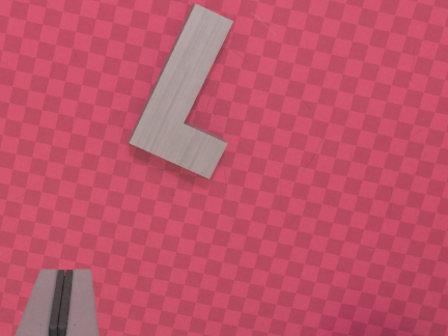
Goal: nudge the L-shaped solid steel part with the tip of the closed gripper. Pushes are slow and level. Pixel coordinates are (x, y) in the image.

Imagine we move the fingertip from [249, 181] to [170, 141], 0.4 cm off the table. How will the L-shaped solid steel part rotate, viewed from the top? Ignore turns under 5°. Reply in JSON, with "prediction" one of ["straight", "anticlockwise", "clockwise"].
{"prediction": "clockwise"}
